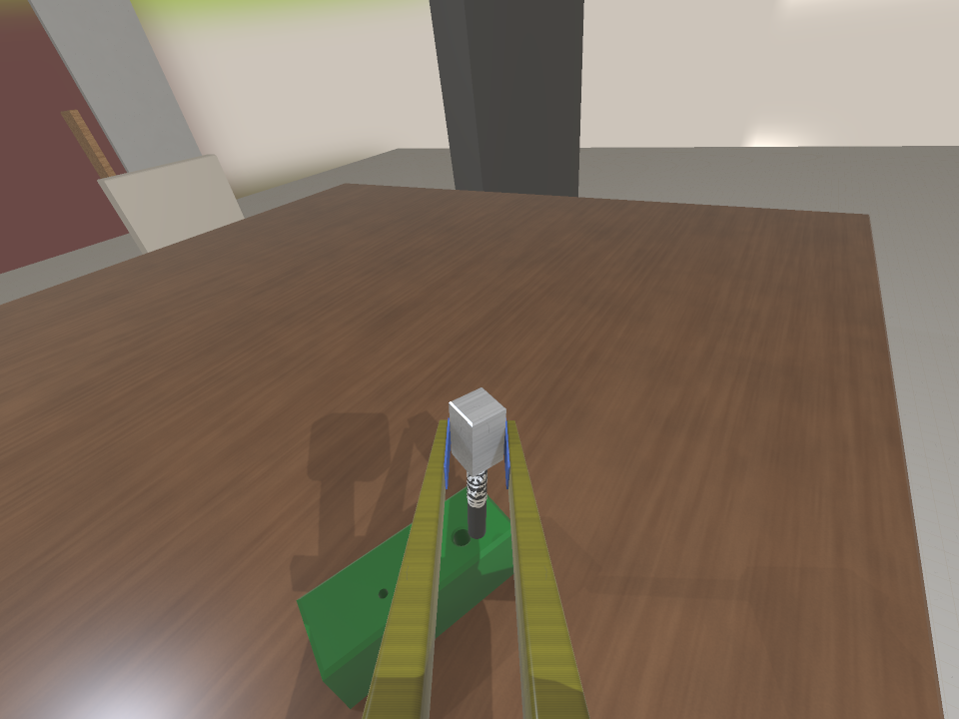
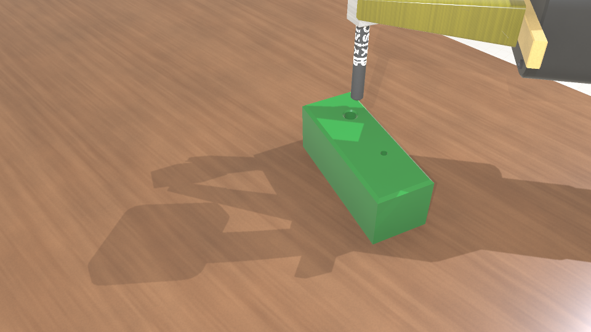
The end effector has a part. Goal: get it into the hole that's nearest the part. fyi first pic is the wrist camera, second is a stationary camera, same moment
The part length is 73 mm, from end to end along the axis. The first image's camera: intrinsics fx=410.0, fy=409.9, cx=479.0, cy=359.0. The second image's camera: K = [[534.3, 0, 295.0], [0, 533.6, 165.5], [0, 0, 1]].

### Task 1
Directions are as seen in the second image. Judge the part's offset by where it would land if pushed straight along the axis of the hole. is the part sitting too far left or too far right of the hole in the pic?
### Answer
too far right
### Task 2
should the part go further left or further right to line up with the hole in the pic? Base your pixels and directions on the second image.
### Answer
further left
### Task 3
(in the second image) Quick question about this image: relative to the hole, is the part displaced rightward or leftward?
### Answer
It's displaced rightward.
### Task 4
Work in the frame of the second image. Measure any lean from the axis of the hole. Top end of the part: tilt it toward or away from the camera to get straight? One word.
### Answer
toward
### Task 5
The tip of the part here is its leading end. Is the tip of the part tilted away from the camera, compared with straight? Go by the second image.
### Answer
No
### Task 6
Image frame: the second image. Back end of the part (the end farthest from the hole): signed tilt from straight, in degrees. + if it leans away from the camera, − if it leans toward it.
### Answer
7°
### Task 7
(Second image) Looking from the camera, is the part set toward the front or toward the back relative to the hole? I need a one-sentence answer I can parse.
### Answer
It is set toward the back.
